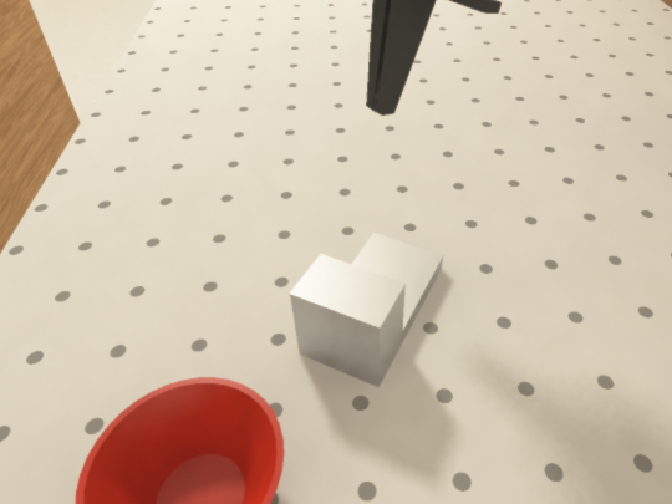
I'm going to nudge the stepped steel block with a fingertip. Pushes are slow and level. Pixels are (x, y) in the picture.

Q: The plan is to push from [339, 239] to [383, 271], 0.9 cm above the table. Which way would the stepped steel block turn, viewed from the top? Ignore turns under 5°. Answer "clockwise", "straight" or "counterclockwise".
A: clockwise
